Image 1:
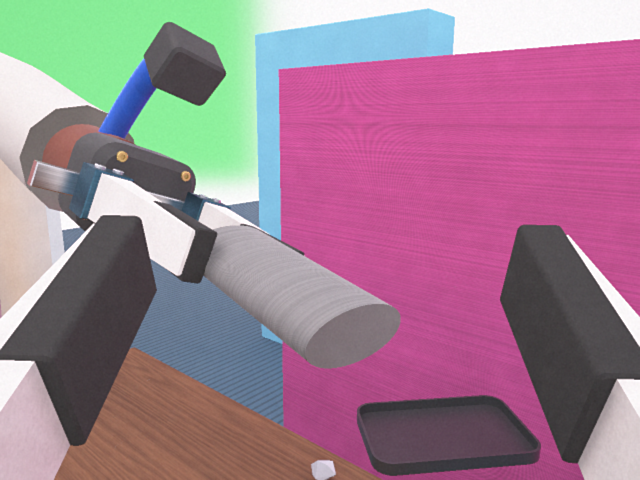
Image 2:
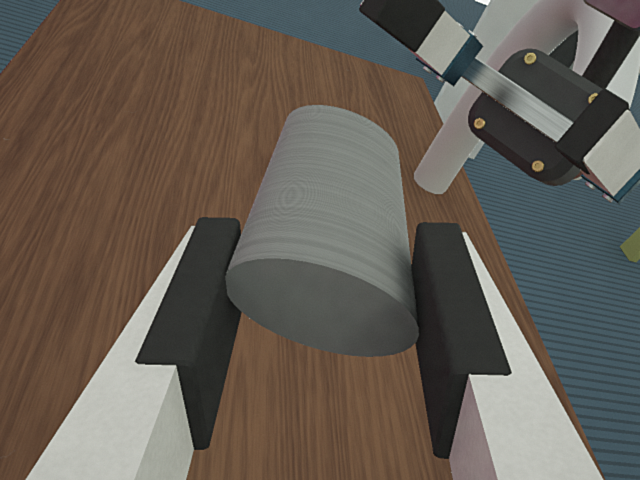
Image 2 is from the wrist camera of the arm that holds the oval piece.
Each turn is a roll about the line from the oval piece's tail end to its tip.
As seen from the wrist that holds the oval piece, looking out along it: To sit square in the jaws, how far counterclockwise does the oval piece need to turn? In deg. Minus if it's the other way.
20

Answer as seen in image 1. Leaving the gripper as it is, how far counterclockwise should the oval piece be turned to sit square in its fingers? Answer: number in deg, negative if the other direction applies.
-20

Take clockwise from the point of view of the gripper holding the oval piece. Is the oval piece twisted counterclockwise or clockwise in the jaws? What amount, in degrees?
Clockwise, 20 degrees
